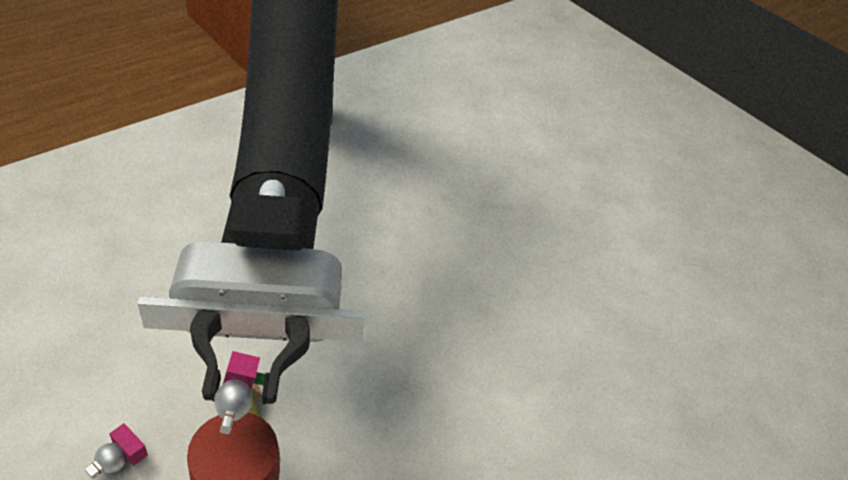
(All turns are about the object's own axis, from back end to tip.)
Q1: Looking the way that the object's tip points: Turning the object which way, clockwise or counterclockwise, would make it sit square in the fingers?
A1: clockwise
